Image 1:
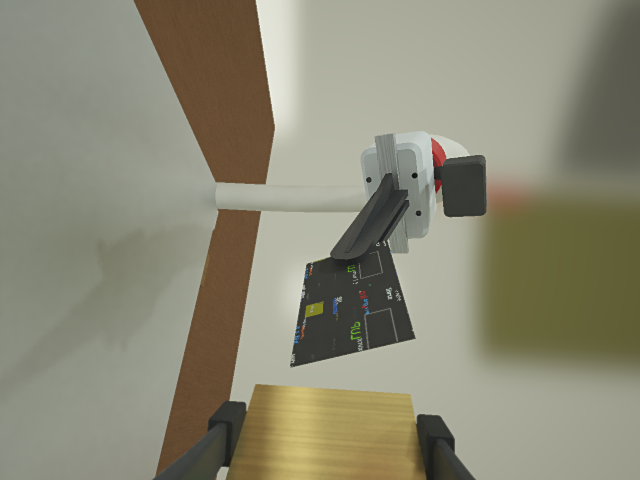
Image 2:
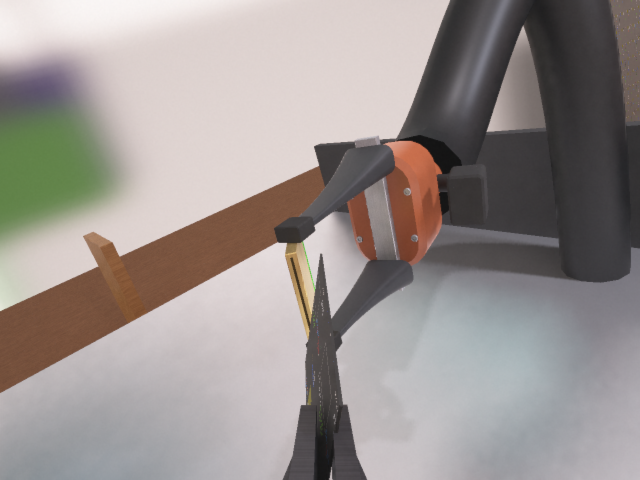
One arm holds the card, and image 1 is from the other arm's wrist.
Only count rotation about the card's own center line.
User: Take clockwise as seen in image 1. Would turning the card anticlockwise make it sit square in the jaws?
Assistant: No
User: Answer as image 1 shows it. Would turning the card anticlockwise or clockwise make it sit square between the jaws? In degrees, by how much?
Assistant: Clockwise, 8 deg
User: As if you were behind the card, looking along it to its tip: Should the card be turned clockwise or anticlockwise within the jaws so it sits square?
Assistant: Anticlockwise
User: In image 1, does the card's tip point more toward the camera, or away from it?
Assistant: Toward
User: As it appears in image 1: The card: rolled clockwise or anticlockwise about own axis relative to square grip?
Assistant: Anticlockwise
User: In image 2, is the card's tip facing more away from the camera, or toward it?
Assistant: Away
